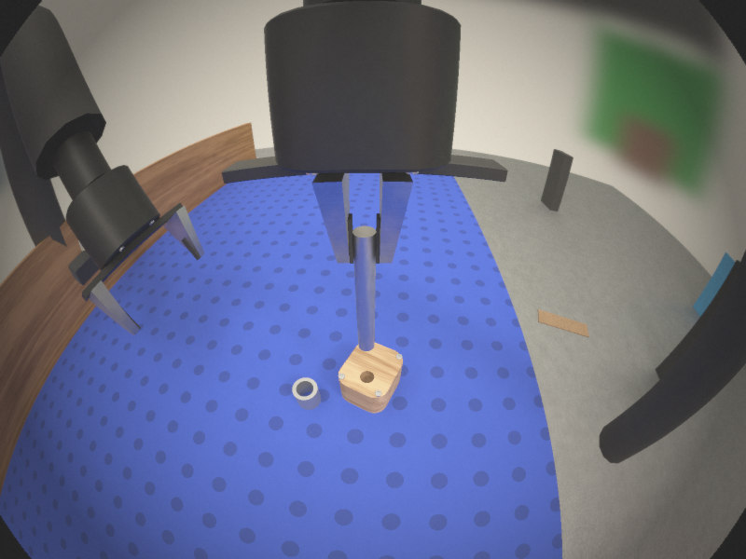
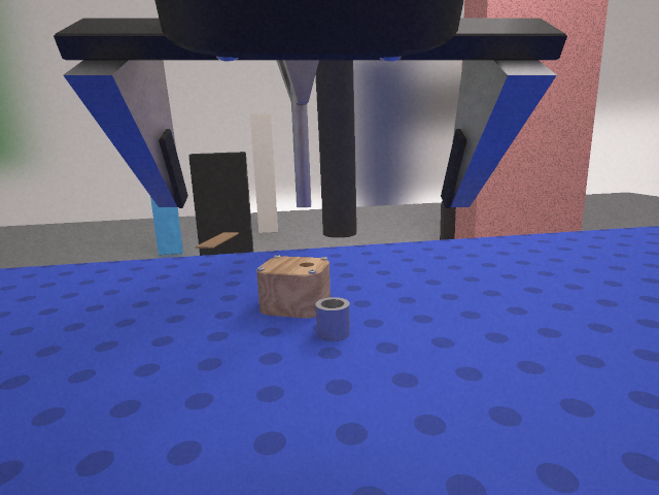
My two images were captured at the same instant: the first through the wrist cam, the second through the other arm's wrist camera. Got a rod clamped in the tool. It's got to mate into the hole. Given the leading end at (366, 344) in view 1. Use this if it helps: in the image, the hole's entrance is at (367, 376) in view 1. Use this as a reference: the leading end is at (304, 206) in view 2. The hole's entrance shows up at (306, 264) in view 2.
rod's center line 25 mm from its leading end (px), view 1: (365, 320)
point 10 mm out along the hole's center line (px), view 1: (366, 370)
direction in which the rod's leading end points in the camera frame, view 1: [0.00, 0.75, 0.66]
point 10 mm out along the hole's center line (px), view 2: (306, 252)
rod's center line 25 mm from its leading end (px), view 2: (302, 172)
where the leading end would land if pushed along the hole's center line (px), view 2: (306, 264)
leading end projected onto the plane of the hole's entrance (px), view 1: (367, 376)
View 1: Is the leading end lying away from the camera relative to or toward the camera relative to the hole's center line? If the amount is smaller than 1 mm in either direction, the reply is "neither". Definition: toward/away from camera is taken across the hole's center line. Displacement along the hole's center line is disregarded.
neither
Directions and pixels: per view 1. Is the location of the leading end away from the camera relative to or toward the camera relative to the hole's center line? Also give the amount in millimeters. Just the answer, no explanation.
0.0 mm
